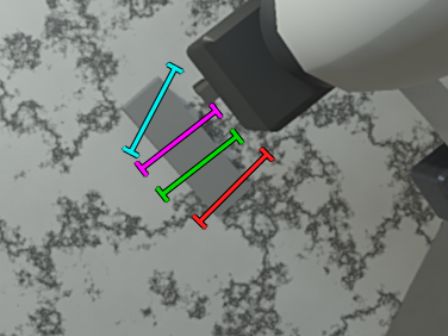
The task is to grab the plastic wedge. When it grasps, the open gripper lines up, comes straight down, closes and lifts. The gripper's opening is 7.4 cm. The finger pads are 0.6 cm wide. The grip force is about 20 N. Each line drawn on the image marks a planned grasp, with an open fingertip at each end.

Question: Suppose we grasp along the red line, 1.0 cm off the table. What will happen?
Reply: The fingers miss it, and close on air.
